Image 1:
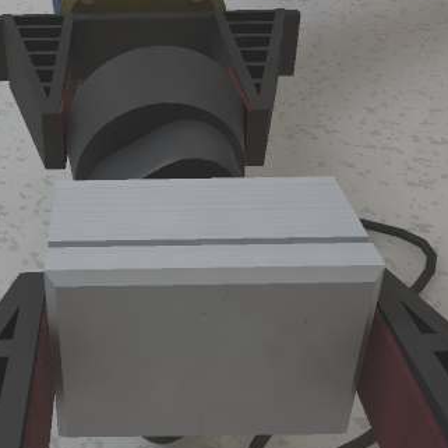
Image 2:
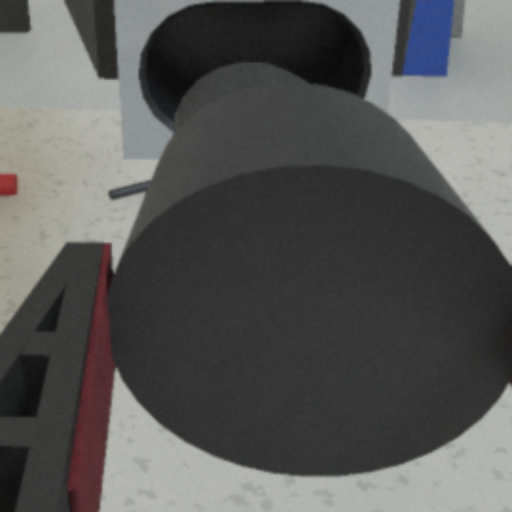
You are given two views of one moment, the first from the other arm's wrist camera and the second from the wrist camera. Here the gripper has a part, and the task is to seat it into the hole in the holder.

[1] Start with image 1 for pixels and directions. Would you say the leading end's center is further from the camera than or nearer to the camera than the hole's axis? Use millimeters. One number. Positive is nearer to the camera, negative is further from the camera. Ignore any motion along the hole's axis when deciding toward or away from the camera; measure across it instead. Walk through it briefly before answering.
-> Image 1: leading end at (164, 219), hole at (191, 259)
Image 2: leading end at (283, 145), hole at (254, 74)
Let g be the gap along the axis, d the offset away from image 1's camera, and s the offset to the right in image 1
s ≈ -3.6 mm
In image 1 it looks 8.1 mm out along the axis: 0.58 g - 0.81 d - 0.02 s = 8.1
In image 2 it looks 10.1 mm out along the axis: 0.42 g + 0.87 d - 0.25 s = 10.1
Solving: g = 17.1 mm, d = 2.3 mm
Answer: -2.3

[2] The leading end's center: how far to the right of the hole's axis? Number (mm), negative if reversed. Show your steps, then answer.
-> Leading end at (164, 219), hole at (191, 259)
Gap along the axis ≈ 16.9 mm
Pushed straight in, it lands at (170, 274)
Its miss has a component of 22.3 px to the left
Scale that way ≈ 6.2 px/mm
Offset = 22.3 / 6.2 = 3.6 mm
Answer: -3.6

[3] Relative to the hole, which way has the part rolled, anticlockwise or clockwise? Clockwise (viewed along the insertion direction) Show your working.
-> Across its leading end, its midline runs from (96, 254) to (236, 181)
Matched to the hole, that would run from (83, 220) to (245, 217)
So it's rolled about 31° clockwise
Answer: Clockwise

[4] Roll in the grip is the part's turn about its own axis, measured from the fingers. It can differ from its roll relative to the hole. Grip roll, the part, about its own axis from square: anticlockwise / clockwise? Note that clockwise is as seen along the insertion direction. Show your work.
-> Across its leading end, its midline runs from (96, 254) to (236, 181)
Square in the fingers, that would run from (83, 220) to (245, 217)
So it's rolled about 31° clockwise
Answer: Clockwise
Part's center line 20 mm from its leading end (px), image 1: (158, 168)
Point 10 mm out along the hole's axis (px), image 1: (185, 226)
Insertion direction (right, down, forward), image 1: [0.00, 0.52, -0.85]
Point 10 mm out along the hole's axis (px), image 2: (257, 104)
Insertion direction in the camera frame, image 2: [0.03, -0.51, 0.86]
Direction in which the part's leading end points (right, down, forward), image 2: [0.03, -0.51, 0.86]
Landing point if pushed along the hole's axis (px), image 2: (274, 91)
